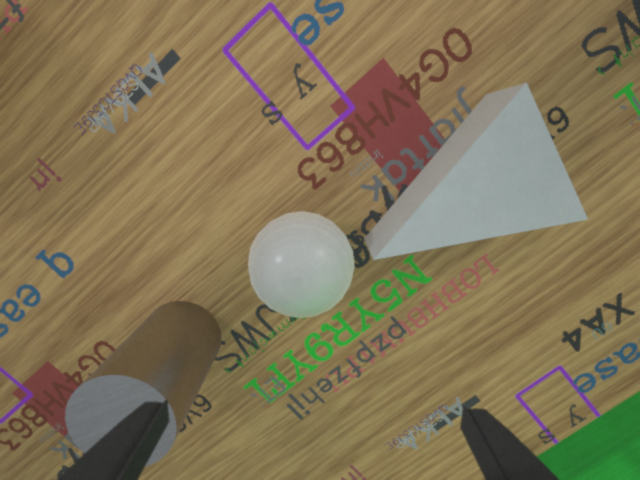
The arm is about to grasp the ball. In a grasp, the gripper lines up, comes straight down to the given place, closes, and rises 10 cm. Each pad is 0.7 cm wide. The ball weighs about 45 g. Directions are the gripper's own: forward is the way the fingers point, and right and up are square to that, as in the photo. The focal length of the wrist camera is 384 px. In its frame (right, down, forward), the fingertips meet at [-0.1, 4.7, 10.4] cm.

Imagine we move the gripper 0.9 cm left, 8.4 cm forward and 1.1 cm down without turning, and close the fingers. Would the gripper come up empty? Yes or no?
Yes

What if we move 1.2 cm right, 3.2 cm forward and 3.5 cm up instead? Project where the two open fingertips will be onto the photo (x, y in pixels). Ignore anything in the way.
[235, 253] and [475, 259]

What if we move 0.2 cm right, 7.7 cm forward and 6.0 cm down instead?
[240, 409] and [397, 413]

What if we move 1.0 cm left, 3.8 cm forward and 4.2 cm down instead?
[188, 437] and [388, 441]
